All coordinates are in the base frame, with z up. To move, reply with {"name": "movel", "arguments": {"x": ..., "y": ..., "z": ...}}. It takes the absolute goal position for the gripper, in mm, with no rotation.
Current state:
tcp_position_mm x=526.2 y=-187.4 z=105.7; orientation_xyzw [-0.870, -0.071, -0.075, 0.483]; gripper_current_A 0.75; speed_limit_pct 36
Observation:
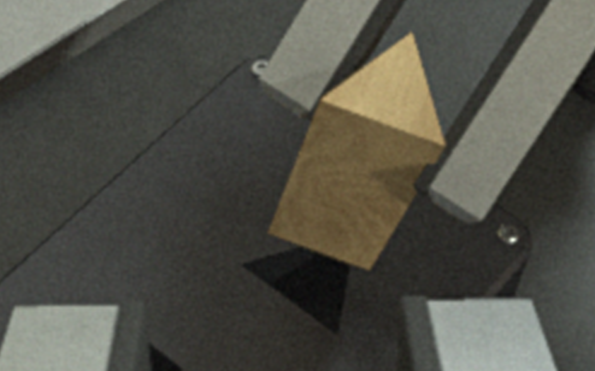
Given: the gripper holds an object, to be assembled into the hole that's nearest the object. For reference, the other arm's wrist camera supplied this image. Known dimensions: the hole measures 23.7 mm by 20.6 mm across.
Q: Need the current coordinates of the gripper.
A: x=526.2 y=-187.4 z=105.7
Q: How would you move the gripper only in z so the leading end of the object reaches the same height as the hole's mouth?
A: {"name": "movel", "arguments": {"x": 526.2, "y": -187.4, "z": 92.9}}
